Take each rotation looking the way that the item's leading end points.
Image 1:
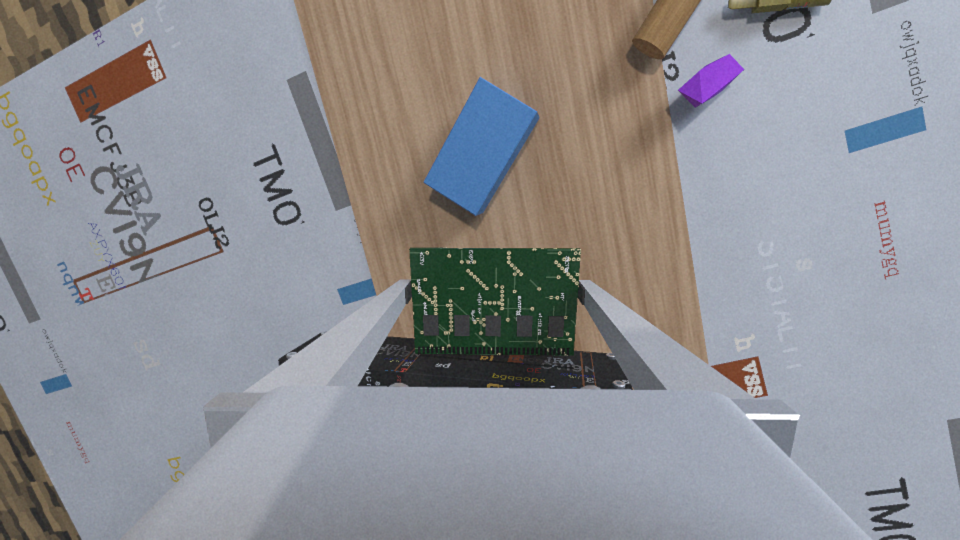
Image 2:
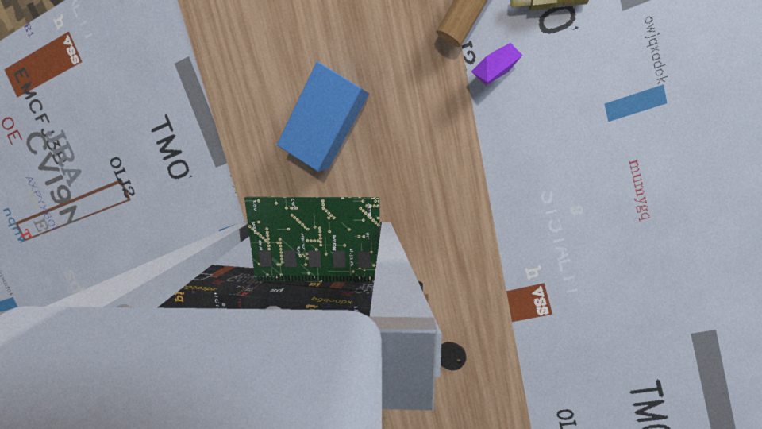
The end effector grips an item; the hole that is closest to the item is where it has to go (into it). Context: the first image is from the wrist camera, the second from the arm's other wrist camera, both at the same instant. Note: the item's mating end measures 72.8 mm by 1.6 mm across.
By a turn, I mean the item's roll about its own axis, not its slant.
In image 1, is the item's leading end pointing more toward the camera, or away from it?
away
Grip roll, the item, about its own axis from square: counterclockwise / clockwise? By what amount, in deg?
0°
